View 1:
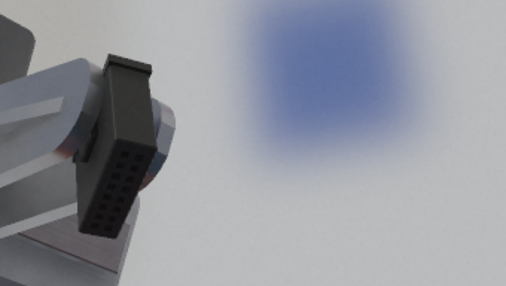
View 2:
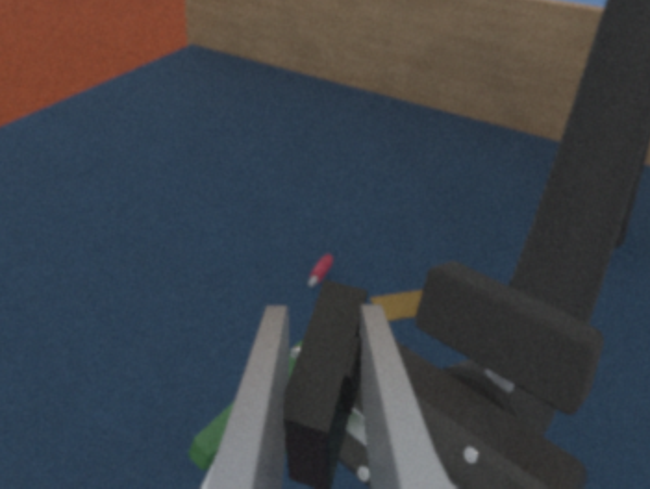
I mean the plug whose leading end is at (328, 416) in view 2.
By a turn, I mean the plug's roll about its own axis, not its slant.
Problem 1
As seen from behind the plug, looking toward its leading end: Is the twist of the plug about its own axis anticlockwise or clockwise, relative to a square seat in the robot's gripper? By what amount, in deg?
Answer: clockwise, 18 degrees
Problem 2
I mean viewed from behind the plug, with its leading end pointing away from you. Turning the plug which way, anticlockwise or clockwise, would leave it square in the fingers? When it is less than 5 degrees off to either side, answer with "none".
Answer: anticlockwise
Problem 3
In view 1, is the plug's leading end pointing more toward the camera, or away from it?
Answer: toward
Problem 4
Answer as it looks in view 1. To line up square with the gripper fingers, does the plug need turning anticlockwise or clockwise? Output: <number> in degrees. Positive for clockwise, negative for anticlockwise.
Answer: 18
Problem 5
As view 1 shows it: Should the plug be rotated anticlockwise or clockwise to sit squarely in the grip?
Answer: clockwise
